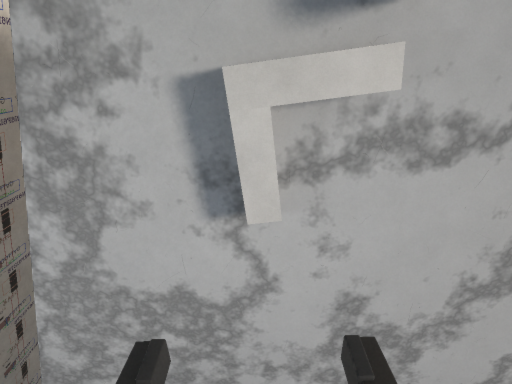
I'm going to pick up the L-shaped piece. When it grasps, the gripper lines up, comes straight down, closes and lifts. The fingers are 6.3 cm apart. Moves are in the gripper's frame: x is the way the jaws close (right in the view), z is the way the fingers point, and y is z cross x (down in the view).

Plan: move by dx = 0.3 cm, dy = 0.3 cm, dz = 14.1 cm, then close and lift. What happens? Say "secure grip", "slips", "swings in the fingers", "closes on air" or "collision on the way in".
secure grip
